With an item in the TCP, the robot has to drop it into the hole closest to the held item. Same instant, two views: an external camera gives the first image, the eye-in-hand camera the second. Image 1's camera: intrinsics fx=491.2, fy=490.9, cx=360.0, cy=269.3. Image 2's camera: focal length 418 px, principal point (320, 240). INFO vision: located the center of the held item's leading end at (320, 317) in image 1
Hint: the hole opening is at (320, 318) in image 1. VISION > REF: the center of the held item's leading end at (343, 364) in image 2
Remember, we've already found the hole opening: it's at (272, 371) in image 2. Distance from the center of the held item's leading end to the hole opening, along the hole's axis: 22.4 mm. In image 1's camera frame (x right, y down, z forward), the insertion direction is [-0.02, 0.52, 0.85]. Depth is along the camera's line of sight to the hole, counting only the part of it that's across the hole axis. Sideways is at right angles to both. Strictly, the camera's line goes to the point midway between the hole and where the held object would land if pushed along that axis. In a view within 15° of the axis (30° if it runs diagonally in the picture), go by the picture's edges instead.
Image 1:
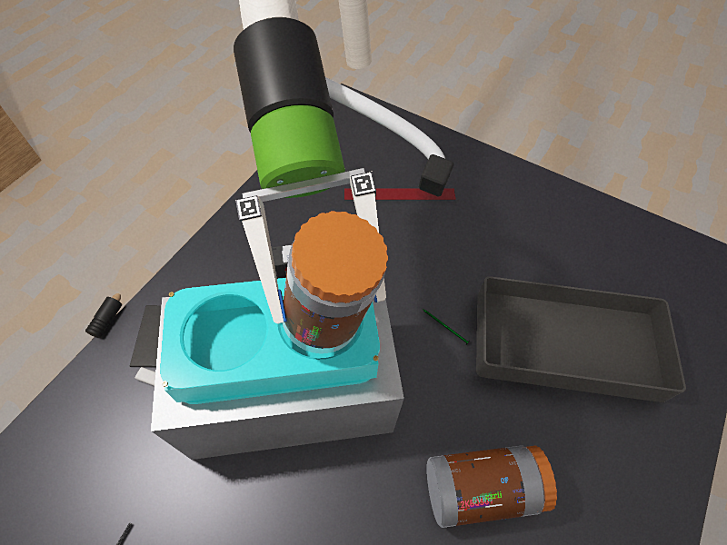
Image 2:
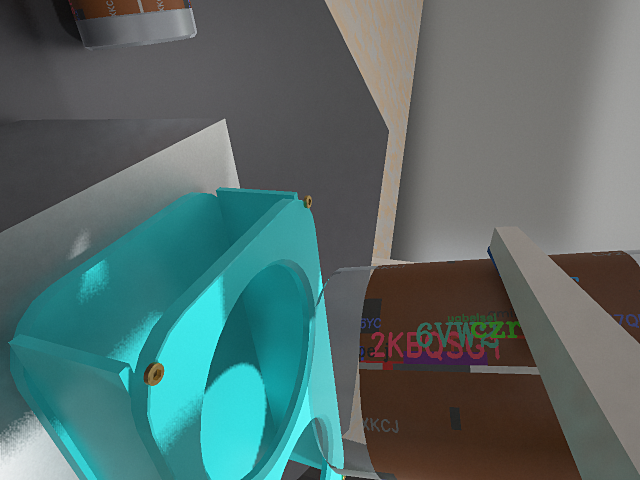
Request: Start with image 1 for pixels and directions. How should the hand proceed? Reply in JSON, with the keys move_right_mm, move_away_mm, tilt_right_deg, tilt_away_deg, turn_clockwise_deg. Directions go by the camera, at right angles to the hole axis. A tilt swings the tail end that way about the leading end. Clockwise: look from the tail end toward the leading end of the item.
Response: {"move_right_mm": -0.1, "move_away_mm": 9.3, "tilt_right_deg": -9, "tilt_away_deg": 5, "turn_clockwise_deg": 0}
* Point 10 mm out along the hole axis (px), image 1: (320, 313)
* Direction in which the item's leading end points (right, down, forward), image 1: [-0.19, 0.45, 0.87]
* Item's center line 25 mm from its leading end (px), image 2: (418, 366)
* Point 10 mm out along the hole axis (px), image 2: (299, 377)
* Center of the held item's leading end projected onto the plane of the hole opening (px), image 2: (283, 351)
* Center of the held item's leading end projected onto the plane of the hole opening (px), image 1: (321, 328)
